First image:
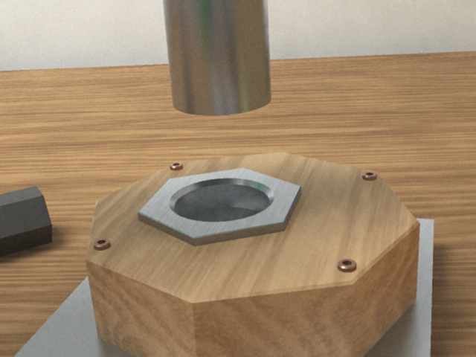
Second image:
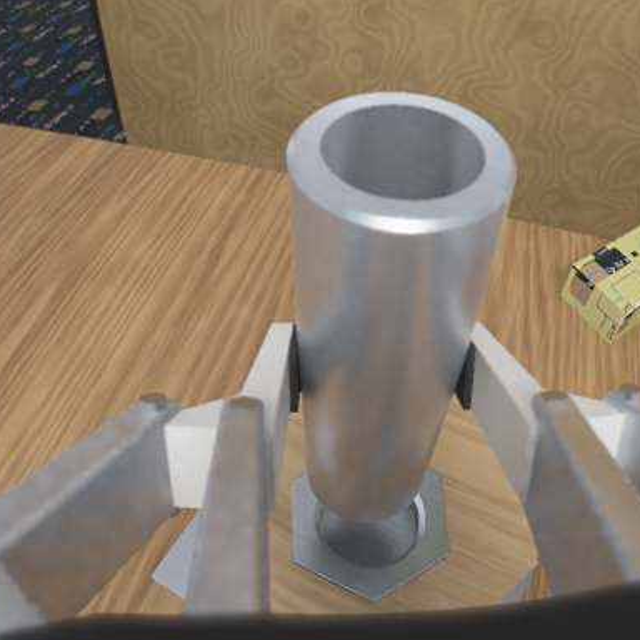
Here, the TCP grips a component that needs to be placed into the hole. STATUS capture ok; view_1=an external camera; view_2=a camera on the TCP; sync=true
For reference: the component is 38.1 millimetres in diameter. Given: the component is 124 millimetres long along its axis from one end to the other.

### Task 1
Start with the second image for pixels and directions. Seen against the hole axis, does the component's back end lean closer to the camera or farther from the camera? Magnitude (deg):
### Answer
0 degrees
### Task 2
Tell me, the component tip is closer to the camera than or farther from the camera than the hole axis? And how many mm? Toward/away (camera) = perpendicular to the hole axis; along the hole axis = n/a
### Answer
3.0 mm farther
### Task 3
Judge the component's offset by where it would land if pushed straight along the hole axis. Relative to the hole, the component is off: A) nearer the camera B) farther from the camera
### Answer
B
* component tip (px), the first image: (222, 100)
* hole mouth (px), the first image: (221, 198)
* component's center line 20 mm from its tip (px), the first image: (218, 48)
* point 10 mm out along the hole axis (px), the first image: (219, 175)
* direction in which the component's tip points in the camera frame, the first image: [0.06, 0.92, 0.38]
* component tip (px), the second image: (365, 468)
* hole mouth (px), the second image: (369, 517)
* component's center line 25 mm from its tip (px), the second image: (370, 434)
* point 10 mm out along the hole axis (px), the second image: (371, 508)
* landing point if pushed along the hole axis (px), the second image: (359, 508)
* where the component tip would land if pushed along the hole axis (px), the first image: (228, 193)
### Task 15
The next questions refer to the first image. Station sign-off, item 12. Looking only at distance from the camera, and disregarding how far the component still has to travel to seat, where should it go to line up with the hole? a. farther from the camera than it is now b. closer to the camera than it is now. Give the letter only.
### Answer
b
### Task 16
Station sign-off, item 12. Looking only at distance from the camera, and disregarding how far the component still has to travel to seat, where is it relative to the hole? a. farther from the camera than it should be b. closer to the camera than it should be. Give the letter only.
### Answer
a
